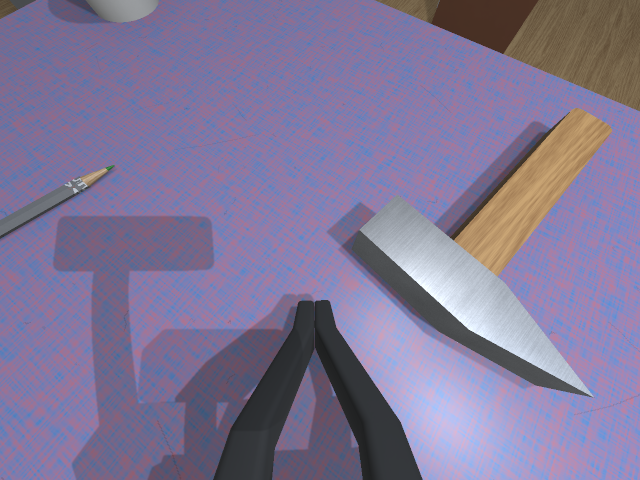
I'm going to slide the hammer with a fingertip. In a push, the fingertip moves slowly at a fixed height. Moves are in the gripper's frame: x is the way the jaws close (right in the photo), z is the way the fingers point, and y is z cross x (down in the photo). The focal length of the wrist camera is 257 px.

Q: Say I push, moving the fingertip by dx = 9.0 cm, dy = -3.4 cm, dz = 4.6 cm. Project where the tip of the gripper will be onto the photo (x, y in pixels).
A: (454, 215)

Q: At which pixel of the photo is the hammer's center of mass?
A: (446, 274)

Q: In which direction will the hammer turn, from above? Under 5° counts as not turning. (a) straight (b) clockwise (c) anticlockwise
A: b

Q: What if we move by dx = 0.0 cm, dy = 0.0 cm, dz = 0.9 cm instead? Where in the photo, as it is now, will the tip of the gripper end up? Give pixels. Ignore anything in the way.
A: (314, 301)
